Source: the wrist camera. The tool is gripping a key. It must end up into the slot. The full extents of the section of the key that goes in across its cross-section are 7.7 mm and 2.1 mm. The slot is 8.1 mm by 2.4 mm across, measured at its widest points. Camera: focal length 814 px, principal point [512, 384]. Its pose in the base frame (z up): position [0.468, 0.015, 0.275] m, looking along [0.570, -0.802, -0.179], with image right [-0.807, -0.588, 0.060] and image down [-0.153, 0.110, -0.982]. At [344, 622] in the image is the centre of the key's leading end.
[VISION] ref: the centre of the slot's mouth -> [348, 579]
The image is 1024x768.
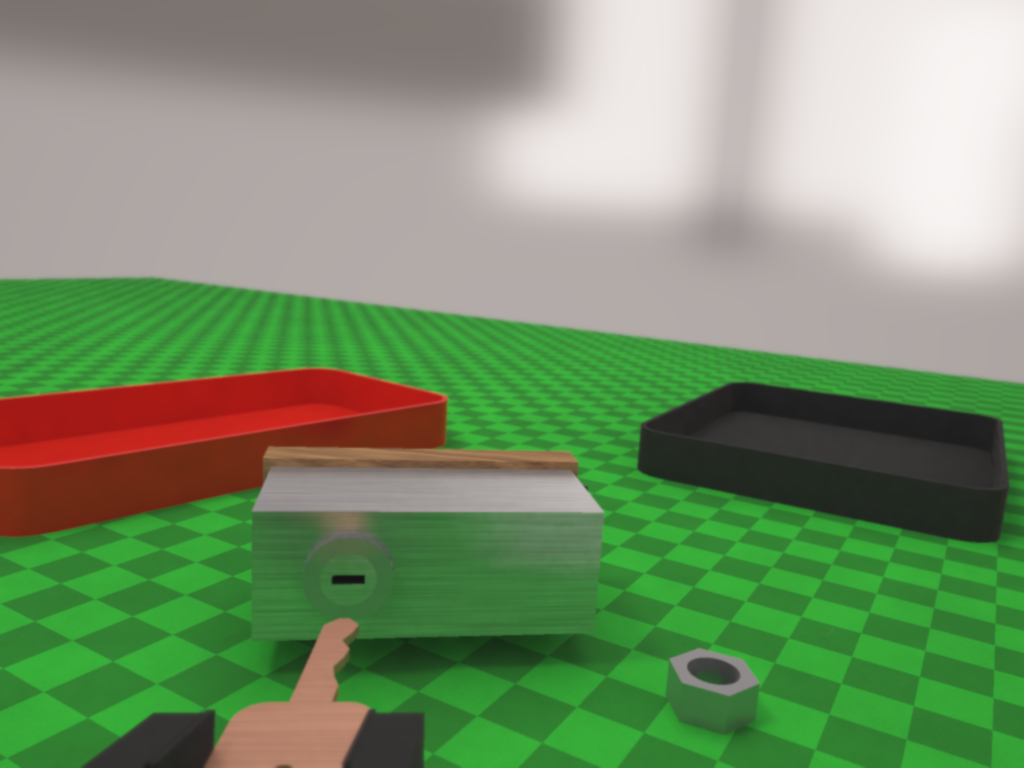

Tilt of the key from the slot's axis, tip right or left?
right
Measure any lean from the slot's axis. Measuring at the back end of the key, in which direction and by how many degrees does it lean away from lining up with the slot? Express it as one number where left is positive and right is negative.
+8°
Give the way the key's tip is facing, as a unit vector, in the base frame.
[0.60, -0.80, -0.01]
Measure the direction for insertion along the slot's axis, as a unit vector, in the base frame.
[0.71, -0.70, 0.00]
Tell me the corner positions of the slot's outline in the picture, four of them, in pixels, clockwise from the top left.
[331, 575], [365, 574], [364, 584], [331, 584]
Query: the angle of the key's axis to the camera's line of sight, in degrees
28°
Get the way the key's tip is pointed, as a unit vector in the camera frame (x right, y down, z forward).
[-0.02, -0.17, 0.98]
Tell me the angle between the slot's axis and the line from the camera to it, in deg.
24°
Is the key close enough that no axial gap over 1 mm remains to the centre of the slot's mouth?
no
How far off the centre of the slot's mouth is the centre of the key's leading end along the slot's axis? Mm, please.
22.8 mm
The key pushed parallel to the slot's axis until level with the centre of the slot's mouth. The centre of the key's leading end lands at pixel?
[348, 579]
